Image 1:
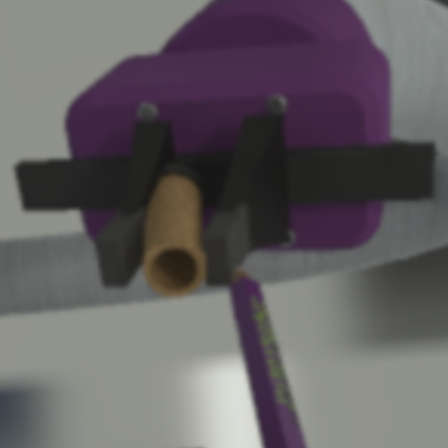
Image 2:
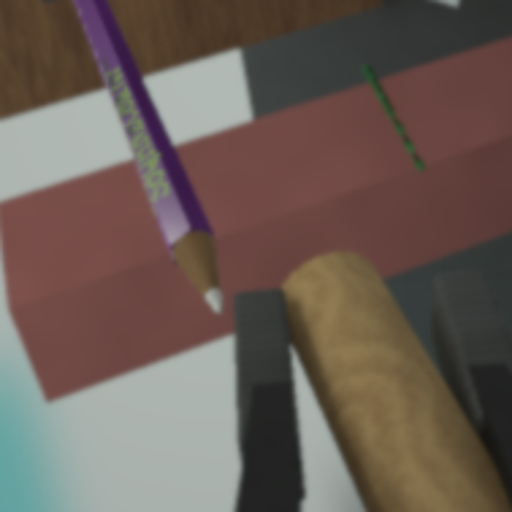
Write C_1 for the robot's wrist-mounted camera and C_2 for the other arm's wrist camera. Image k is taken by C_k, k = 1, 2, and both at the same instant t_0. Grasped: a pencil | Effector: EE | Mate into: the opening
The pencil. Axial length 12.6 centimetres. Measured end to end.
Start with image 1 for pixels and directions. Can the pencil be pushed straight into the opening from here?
No. Swing the pencil's back end 2 degrees left, pivoting on its leading end. Shift the pencil 14 mm left. Then slide it straight in.
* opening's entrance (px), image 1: [174, 269]
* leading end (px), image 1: [238, 267]
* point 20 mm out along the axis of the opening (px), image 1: [175, 309]
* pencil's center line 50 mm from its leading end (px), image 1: [267, 383]
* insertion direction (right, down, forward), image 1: [0.00, -0.53, 0.85]
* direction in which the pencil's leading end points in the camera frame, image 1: [-0.04, -0.52, 0.85]
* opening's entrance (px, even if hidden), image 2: [326, 291]
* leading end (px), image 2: [220, 312]
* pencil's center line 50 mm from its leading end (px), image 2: [136, 112]
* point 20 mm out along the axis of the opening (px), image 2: [277, 197]
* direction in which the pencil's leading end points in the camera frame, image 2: [0.31, 0.46, -0.83]
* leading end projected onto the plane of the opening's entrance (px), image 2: [224, 323]
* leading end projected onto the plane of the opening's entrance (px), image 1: [238, 264]
